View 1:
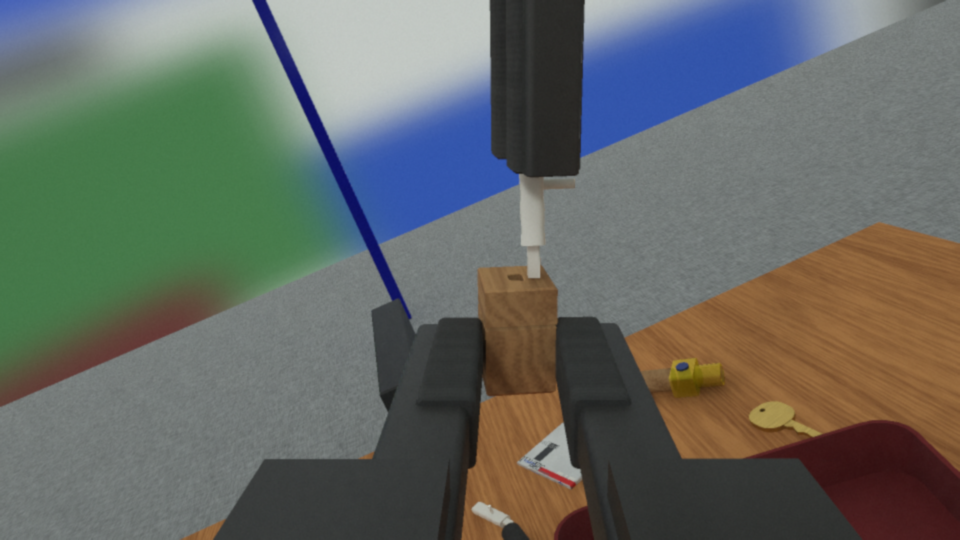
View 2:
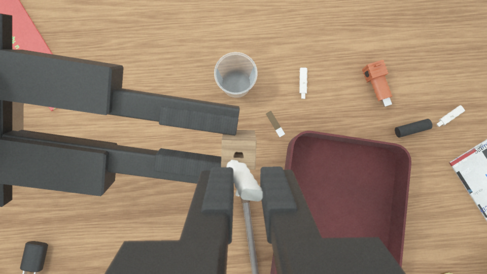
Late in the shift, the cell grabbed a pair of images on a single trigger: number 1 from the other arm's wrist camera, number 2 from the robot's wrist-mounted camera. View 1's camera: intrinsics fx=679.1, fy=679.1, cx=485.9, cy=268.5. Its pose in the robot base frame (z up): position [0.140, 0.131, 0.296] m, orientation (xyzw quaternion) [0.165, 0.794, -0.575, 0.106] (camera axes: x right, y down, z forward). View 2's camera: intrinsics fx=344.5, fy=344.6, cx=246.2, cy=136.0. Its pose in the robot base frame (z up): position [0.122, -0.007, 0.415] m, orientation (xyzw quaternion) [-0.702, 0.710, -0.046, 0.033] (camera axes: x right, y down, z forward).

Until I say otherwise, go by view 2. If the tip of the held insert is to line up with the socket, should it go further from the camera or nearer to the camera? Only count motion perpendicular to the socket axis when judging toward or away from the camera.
Nearer

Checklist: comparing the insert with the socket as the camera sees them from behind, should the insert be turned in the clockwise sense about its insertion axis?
No

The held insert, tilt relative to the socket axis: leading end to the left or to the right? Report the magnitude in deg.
11° left

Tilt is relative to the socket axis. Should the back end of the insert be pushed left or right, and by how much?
Left, 11°
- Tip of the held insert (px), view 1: (534, 277)
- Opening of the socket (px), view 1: (515, 277)
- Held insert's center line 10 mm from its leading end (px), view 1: (533, 229)
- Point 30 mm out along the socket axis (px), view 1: (515, 135)
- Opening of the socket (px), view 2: (238, 155)
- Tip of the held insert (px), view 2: (233, 162)
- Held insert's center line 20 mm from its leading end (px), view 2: (242, 177)
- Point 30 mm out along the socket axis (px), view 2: (238, 177)
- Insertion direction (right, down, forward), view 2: [-0.02, -0.24, 0.97]
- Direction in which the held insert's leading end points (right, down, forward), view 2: [-0.21, -0.25, 0.95]
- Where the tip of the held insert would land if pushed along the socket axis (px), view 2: (233, 162)
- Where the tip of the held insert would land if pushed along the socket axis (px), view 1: (534, 279)
